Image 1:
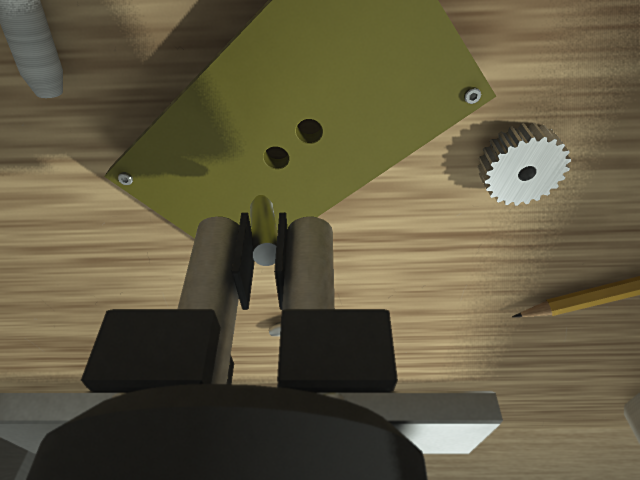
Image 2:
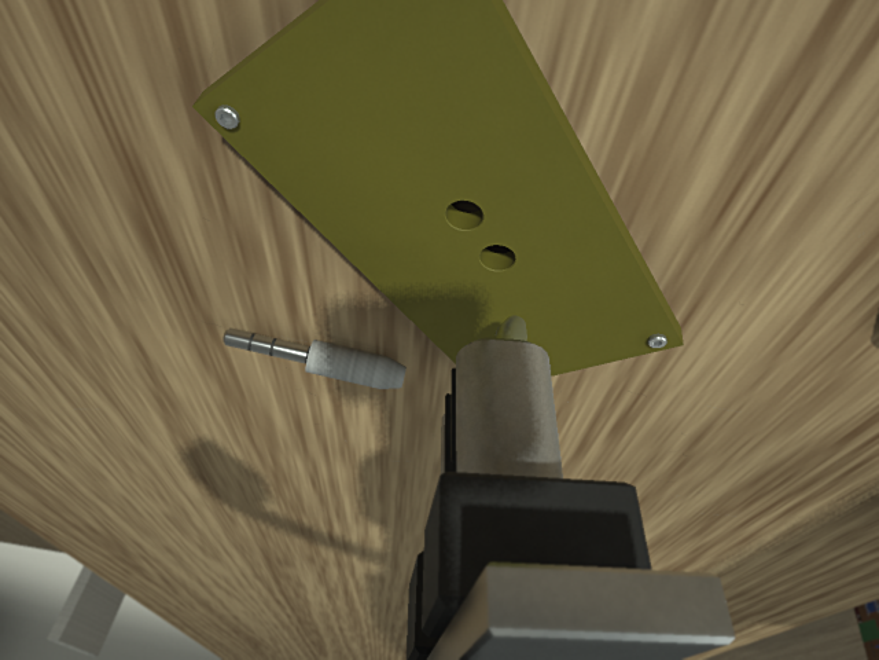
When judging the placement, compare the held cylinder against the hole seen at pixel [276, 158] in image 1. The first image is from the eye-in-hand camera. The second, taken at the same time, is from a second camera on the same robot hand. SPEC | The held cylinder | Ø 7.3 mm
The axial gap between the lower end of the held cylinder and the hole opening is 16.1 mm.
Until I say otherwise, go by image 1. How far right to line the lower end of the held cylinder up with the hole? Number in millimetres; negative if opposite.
2.8
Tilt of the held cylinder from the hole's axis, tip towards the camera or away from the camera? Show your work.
If it were straight, the held cylinder would be seen about 38° from end-on
It's seen about 26° from end-on
Its rear end leans 38 - 26 = 12° towards the camera, so its tip points away from the camera
Answer: Away
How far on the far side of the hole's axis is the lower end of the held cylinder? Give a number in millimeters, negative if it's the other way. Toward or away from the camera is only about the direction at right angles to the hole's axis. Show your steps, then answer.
Image 1: tip at (261, 201), hole at (276, 158)
Image 2: tip at (515, 323), hole at (497, 258)
Let g be the gap along the axis, d the offset away from image 1's camera, and s the offset to the right in image 1
s ≈ -2.8 mm
In image 1 it looks 14.7 mm out along the axis: 0.53 g + 0.85 d + 0.01 s = 14.7
In image 2 it looks 6.1 mm across the axis (right is positive): 0.95 d + 0.31 s = 6.1
Solving: g = 16.0 mm, d = 7.3 mm
Answer: 7.3
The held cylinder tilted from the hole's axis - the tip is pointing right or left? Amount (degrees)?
Left, 7°
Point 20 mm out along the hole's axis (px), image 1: (271, 192)
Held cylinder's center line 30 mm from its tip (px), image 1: (266, 250)
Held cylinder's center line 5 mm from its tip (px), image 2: (511, 336)
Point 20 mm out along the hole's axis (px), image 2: (490, 320)
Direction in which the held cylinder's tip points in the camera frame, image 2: [0.31, -0.62, 0.72]
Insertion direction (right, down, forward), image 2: [0.14, -0.78, 0.61]
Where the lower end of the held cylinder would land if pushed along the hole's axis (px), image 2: (519, 274)
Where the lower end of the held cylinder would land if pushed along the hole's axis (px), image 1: (265, 174)
